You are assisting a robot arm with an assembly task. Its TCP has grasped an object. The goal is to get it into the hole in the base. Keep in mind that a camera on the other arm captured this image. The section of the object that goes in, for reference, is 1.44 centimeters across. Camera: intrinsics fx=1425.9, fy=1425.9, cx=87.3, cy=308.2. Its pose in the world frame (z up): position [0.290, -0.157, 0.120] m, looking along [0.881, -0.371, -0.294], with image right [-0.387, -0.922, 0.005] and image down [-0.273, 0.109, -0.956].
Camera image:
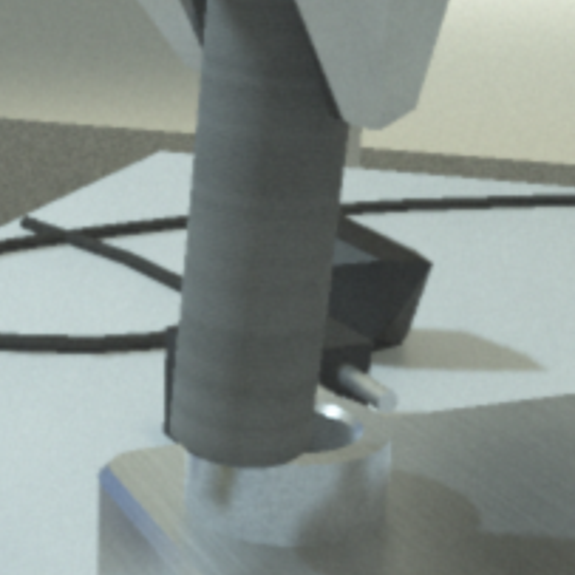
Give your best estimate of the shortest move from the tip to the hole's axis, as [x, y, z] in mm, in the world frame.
[6.7, -9.9, 0.0]

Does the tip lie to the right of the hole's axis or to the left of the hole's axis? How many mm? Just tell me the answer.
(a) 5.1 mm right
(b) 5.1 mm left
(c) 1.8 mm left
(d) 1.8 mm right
b

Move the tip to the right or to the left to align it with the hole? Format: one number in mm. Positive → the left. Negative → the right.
-5.1

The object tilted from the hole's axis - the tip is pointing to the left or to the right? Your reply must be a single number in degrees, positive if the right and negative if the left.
-3

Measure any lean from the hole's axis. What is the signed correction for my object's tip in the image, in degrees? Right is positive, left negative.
3°

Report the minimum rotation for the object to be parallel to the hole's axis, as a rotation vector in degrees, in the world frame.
[-2, 3, 0]

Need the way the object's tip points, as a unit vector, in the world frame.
[0.06, 0.04, -1.00]

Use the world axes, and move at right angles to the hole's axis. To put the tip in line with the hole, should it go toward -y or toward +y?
-y

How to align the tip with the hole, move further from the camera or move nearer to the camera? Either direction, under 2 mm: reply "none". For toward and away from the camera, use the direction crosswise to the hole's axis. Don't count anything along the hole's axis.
Further

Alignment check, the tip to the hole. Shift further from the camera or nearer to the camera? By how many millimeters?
Further, 10.8 mm

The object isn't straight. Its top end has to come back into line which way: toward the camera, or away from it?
away

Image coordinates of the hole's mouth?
(288, 424)

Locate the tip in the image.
(239, 442)

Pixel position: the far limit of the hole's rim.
(288, 401)

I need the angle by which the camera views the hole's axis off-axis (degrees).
68°

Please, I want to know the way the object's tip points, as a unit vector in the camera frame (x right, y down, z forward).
[-0.06, 0.94, 0.33]

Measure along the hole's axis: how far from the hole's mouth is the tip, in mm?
2.1 mm

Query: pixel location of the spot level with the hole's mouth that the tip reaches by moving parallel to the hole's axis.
(238, 460)
